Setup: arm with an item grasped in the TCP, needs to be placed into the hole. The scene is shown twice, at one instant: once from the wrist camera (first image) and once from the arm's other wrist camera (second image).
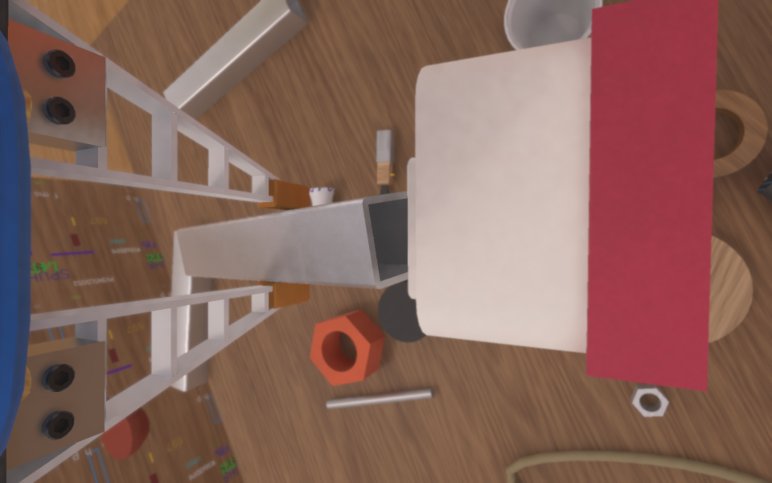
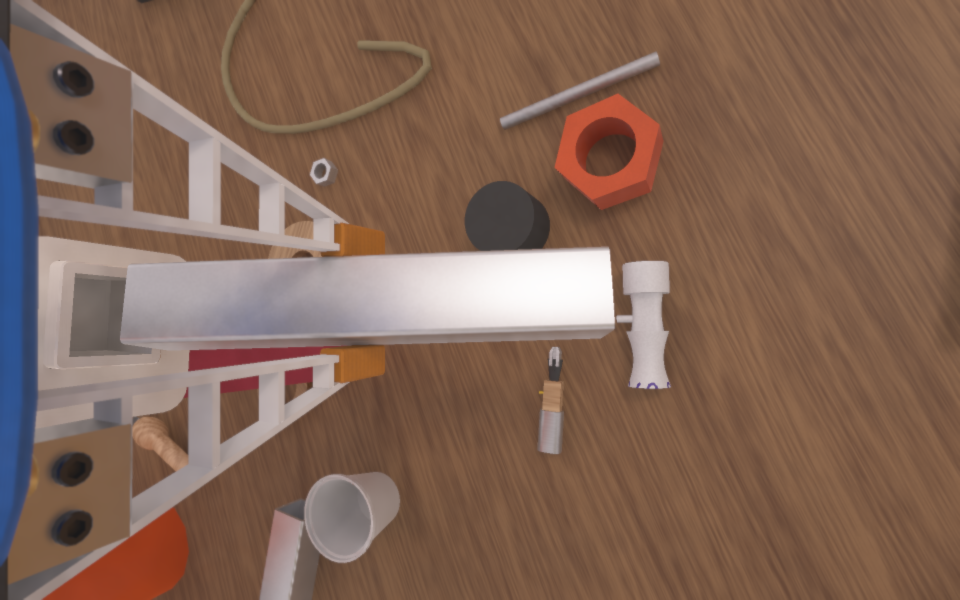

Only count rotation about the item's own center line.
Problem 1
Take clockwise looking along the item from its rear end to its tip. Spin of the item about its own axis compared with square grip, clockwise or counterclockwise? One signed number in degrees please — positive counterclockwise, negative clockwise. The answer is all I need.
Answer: -10
